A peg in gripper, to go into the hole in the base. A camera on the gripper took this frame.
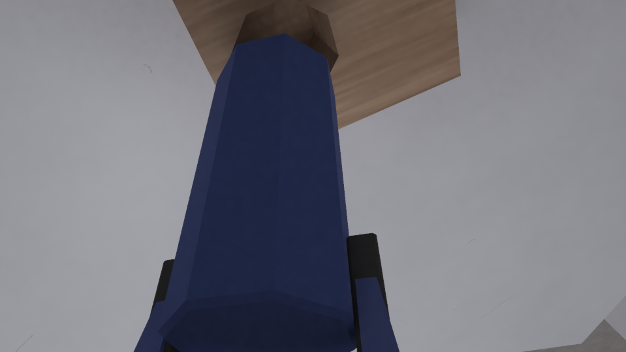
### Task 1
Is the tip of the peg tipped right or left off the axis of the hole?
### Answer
Right

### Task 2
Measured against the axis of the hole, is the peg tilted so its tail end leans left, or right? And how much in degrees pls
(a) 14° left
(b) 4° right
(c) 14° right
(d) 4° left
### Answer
a

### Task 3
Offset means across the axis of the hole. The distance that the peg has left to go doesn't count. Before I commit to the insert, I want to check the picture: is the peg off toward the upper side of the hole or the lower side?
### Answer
It's off toward the lower side in the picture.

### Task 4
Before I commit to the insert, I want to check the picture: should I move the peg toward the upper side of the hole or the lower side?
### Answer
Move it toward the upper side in the picture.

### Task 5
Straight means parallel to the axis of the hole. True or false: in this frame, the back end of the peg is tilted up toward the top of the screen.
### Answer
False

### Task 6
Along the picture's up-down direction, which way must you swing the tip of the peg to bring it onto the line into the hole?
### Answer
Downward

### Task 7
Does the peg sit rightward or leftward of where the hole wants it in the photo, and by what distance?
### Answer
Leftward, 7.2 mm

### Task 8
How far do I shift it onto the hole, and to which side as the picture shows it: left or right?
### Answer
7.2 mm to the right
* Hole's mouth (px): (286, 56)
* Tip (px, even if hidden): (277, 86)
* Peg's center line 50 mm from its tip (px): (270, 199)
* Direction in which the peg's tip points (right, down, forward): [0.00, -0.74, 0.68]
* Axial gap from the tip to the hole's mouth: 16.9 mm
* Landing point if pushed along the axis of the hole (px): (267, 69)
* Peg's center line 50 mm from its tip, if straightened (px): (320, 163)
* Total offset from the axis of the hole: 8.3 mm
